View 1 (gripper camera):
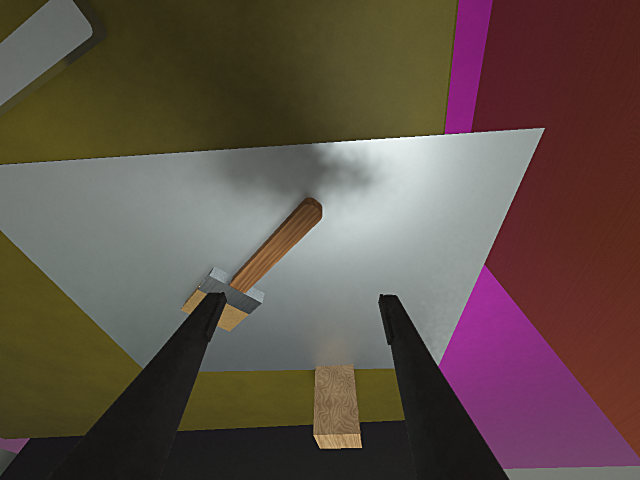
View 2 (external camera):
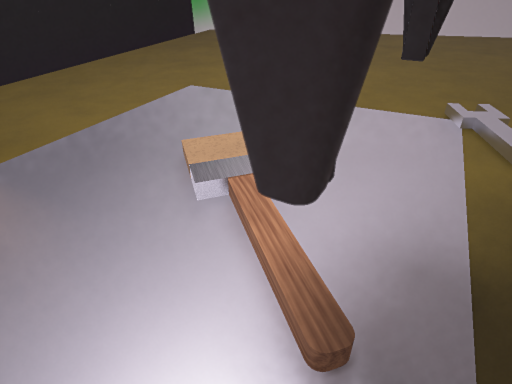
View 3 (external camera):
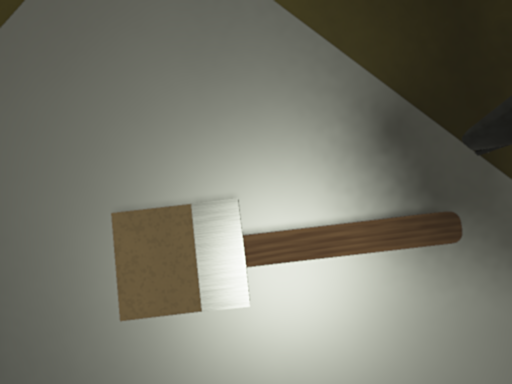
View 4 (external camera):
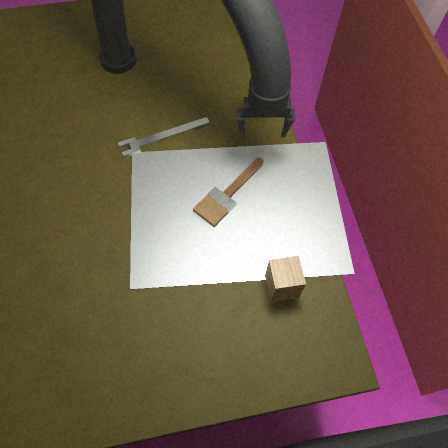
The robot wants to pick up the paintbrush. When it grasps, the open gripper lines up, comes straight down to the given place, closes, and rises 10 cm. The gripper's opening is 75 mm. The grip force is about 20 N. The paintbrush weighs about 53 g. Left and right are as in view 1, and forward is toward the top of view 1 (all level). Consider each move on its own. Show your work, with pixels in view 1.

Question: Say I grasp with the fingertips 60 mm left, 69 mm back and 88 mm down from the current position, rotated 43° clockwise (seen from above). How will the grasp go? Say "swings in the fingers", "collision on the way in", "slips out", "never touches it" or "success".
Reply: Open fingertips: (214, 251) and (280, 290)
Their height above the table: 8 mm
Way in: clear.
The fingers overlap it by 4 mm from their tips.
Width at the pads: 17 mm
Once gripped, the pads press on it head-on.
Weight: about 53 g
Center of mass: (239, 284), 24 mm horizontally from the middle of where it's gripped
The pads can hold that.
Answer: success

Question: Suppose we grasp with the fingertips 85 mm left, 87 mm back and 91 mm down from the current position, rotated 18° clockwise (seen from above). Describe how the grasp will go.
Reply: Open fingertips: (191, 274) and (265, 291)
Their height above the table: 5 mm
Way in: clear.
The fingers overlap it by 8 mm from their tips.
Width at the pads: 48 mm
Once gripped, the pads press on it about 25° from head-on.
Weight: about 53 g
Center of mass: (239, 284), 7 mm horizontally from the middle of where it's gripped
The pads can hold that.
Answer: It's held firmly, and lifts cleanly.

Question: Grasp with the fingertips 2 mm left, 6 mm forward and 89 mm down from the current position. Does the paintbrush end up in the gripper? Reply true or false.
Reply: Open fingertips: (260, 201) and (356, 202)
Their height above the table: 7 mm
Way in: clear.
The fingers overlap it by 5 mm from their tips.
They meet a corner or a slope.
That's too steep for friction to hold.
Answer: false

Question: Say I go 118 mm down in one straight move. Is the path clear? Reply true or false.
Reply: Path of the gripper's tip: (302, 296) to (312, 193)
Height above the table: 96 mm to -22 mm
After 97 mm, a finger hits the table at (358, 207).
Answer: false

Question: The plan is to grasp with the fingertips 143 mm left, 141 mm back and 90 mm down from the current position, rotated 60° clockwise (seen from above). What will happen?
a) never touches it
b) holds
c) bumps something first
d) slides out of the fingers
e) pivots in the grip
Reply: Open fingertips: (162, 296) and (212, 332)
Their height above the table: 6 mm
Way in: clear.
Between the pads: nothing. They close 5 mm to the side of it.
Answer: a

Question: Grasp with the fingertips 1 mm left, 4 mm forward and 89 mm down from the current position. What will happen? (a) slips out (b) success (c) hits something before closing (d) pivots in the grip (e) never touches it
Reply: Open fingertips: (261, 204) and (357, 204)
Their height above the table: 7 mm
Way in: clear.
The fingers overlap it by 5 mm from their tips.
They meet a corner or a slope.
That's too steep for friction to hold.
Answer: a

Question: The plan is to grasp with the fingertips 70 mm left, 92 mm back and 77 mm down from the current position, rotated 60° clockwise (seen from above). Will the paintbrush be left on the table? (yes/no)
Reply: Open fingertips: (213, 273) and (264, 318)
Their height above the table: 19 mm
Way in: clear.
Between the pads: nothing. They close 6 mm short of it.
Answer: yes

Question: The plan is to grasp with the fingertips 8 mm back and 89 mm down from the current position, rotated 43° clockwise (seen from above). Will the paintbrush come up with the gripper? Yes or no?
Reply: Open fingertips: (274, 187) and (343, 243)
Their height above the table: 7 mm
Way in: clear.
The fingers overlap it by 5 mm from their tips.
Width at the pads: 17 mm
Once gripped, the pads press on it head-on.
Weight: about 53 g
Center of mass: (239, 284), 110 mm horizontally from the middle of where it's gripped
The pads can hold that.
Answer: Yes
